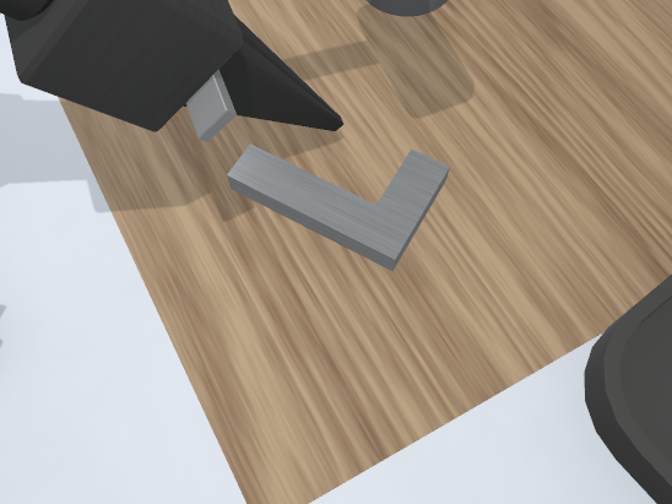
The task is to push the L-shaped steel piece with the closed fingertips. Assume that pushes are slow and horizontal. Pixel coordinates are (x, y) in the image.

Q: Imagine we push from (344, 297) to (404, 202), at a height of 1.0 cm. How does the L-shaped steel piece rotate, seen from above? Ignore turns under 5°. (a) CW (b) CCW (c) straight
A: b

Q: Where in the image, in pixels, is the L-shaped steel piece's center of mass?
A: (345, 202)

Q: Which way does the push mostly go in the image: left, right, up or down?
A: up
